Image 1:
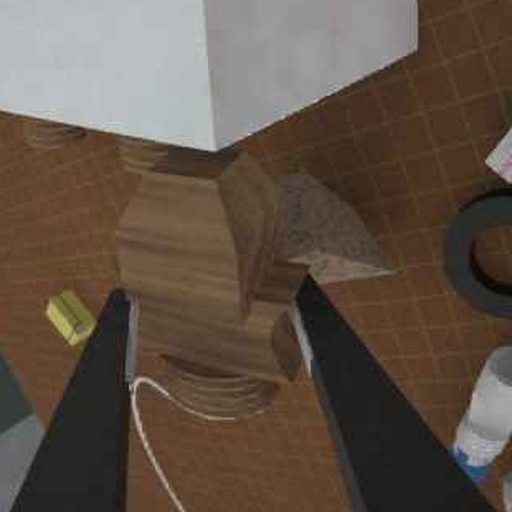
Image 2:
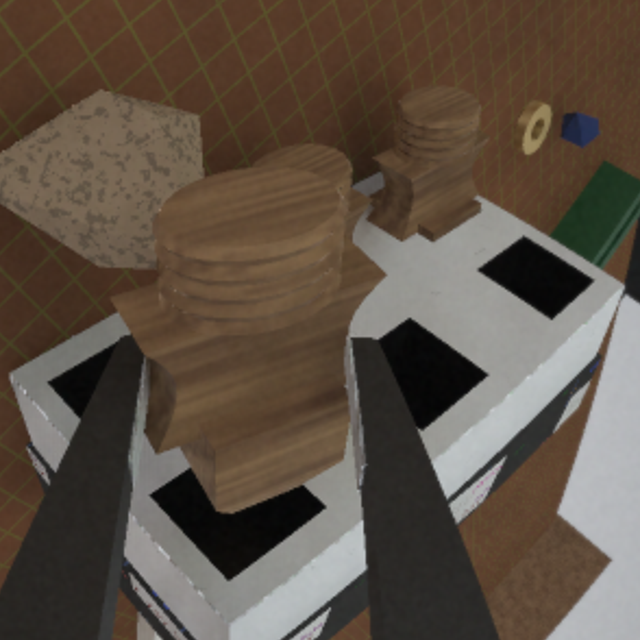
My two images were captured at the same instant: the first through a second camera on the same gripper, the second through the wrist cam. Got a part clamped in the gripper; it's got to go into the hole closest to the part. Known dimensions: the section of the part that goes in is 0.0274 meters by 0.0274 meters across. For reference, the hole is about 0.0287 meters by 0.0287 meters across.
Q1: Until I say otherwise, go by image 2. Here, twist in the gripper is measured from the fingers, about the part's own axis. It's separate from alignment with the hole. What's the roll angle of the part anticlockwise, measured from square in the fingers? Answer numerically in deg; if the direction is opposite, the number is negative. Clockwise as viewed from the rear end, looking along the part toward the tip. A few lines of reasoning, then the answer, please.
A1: Across its tip, its midline runs from (216, 486) to (280, 461)
Square in the fingers, that would run from (212, 473) to (284, 474)
So it's rolled about 28° anticlockwise
So: 28
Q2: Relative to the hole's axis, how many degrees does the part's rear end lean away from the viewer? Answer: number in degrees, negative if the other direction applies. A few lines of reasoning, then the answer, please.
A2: If it were straight, the part would be seen about 35° from end-on
It's seen about 38° from end-on
Its rear end leans 38 - 35 = 3° away from the viewer, so its tip points toward the viewer
So: 3
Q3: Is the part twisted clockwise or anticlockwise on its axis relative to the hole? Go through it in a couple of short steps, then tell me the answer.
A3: Across its tip, its midline runs from (216, 486) to (280, 461)
Matched to the hole, that would run from (220, 492) to (275, 455)
So it's rolled about 14° clockwise
So: clockwise
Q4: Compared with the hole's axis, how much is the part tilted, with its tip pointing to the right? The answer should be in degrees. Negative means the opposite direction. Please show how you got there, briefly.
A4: Tip at (248, 473)
50 mm back along its center line: (251, 284)
If it were straight, that would be at (249, 295)
The difference has a component of 2.6 px to the right
At about 6.11 px/mm, that's 2.6 / 6.11 = 0.4 mm
Its rear end leans asin(0.4 / 50) = 0° that way
So: 0
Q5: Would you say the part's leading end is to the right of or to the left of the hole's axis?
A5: right
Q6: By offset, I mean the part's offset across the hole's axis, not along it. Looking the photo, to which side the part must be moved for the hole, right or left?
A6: Left
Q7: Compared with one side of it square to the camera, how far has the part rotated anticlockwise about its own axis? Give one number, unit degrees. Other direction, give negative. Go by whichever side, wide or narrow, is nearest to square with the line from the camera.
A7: 28
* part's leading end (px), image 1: (196, 160)
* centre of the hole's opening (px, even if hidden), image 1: (203, 103)
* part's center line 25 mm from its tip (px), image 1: (206, 262)
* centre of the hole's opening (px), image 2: (237, 501)
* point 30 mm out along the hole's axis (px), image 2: (236, 416)
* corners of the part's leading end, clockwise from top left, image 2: (200, 461), (263, 437), (297, 486), (232, 513)
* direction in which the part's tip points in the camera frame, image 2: [0.08, 0.69, 0.72]
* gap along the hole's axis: 11.7 mm
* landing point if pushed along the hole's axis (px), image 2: (248, 503)
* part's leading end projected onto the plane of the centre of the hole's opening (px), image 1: (191, 105)
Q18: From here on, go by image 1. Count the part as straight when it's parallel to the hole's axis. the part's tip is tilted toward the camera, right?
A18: yes
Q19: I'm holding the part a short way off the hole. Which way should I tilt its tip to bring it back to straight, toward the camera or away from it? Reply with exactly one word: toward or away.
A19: away
